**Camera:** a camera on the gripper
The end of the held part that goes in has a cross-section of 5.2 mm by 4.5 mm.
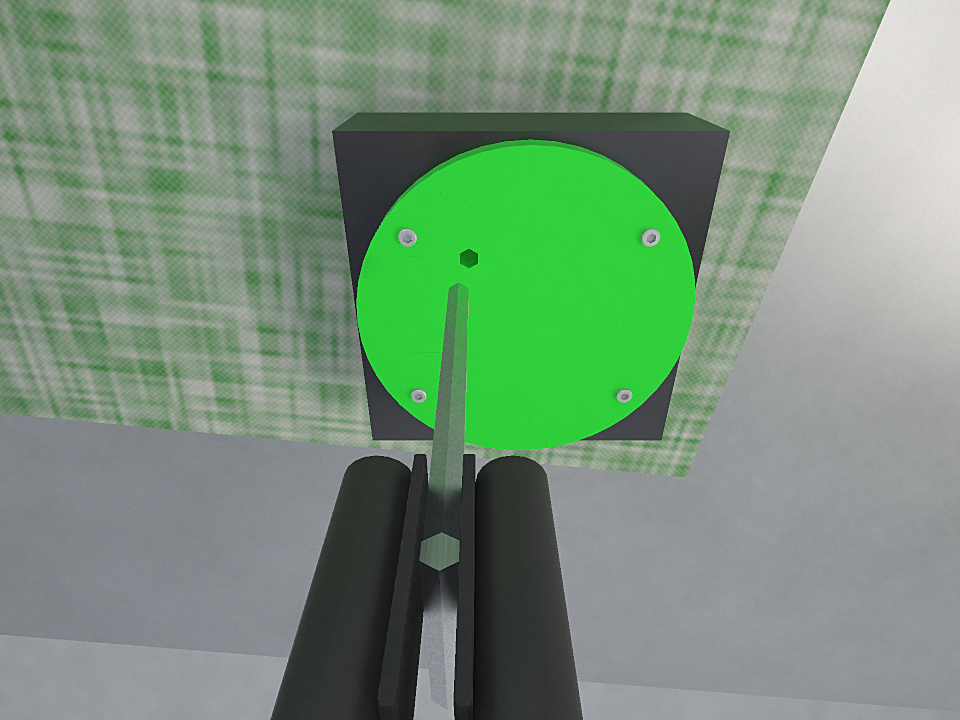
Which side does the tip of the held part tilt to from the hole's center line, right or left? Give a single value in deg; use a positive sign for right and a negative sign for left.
0
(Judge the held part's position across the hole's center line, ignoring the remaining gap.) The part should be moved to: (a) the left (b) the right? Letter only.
b
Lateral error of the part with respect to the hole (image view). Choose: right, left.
Left
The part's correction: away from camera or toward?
Away from the camera.
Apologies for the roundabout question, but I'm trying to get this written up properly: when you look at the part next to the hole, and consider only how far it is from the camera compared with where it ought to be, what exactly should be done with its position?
Move it farther from the camera
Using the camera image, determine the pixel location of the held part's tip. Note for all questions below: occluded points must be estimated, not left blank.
(458, 292)
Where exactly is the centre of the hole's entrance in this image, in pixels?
(468, 258)
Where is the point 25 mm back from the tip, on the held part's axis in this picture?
(455, 346)
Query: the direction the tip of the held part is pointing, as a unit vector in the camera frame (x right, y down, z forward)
[-0.01, -0.52, 0.85]
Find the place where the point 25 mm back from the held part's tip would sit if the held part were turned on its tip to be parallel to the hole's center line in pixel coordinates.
(454, 346)
